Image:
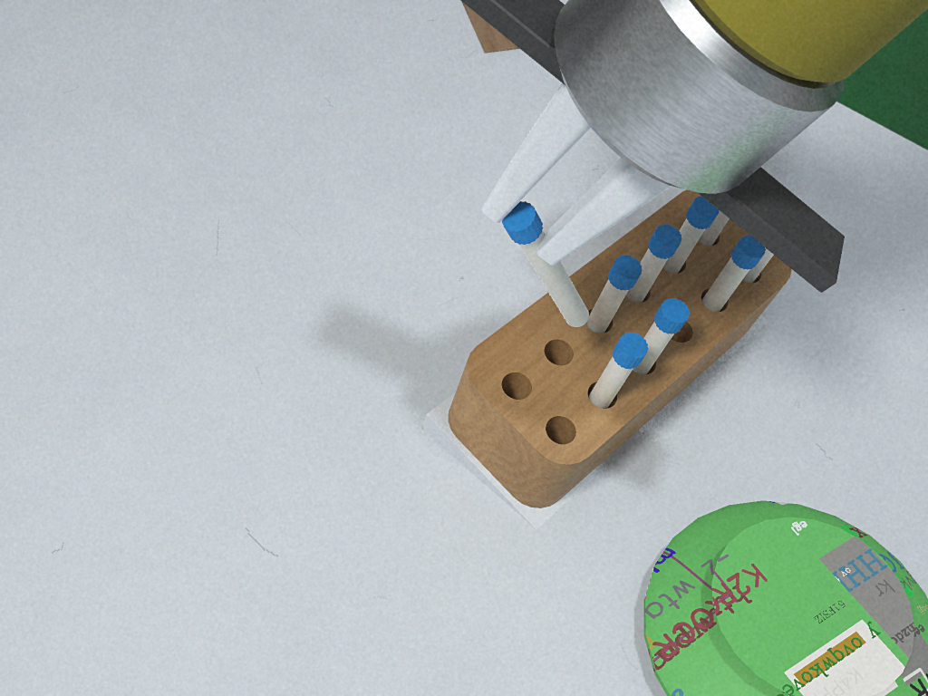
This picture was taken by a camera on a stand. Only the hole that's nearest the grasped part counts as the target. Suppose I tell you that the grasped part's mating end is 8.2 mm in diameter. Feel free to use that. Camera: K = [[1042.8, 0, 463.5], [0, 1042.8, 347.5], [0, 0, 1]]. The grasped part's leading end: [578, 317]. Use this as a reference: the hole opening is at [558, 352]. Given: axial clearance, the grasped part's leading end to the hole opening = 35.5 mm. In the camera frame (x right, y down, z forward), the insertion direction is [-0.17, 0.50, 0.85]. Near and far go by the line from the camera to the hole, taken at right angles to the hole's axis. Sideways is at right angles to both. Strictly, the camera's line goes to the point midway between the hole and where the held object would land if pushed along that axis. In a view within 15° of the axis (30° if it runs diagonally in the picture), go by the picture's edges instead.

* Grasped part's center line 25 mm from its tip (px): [557, 282]
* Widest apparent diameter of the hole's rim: 30 px
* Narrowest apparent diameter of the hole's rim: 25 px
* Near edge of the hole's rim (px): [553, 363]
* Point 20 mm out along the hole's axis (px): [573, 324]
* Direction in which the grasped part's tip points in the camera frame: [0.35, 0.42, 0.84]
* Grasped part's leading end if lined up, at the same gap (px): [585, 301]
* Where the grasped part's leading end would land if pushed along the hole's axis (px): [552, 367]
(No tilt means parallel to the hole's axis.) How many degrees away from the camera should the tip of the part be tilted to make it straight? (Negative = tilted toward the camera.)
-17.8°
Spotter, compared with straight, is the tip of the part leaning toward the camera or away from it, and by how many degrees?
Away from the camera, 17.8°
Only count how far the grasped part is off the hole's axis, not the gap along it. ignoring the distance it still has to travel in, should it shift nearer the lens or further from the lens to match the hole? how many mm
further from the lens, 7 mm
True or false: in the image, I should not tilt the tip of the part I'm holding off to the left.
False
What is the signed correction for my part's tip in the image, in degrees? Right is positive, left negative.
-25.8°
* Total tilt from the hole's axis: 31.0 deg
